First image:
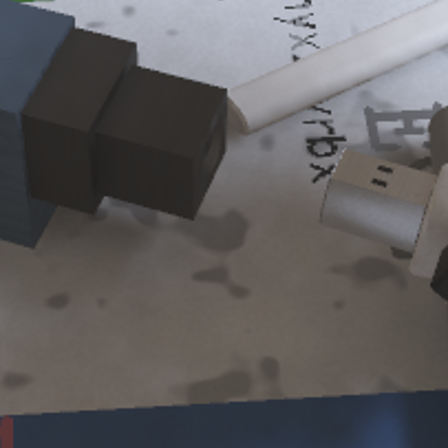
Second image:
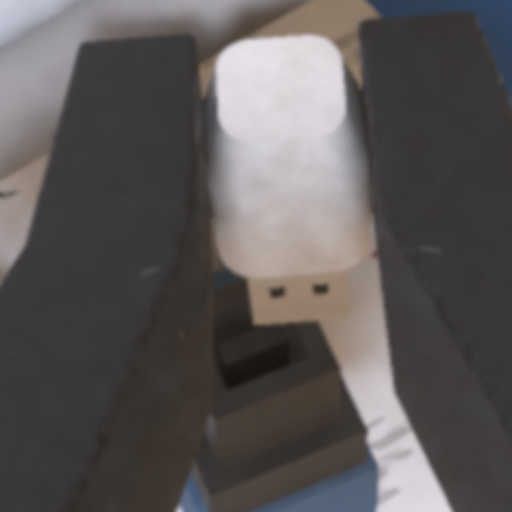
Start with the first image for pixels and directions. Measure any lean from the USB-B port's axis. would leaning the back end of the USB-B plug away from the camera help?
no

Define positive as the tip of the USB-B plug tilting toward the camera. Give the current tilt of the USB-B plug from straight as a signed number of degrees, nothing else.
3

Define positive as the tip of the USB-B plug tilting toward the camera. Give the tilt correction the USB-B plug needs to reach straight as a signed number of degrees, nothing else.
-3

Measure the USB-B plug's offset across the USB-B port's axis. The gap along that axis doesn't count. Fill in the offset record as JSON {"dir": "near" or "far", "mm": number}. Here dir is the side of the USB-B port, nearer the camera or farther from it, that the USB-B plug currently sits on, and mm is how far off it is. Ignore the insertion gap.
{"dir": "near", "mm": 5.0}

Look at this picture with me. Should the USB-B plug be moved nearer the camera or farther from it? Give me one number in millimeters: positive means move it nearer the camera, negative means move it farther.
-5.0 mm

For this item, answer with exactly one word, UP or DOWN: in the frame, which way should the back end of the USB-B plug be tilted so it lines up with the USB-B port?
UP
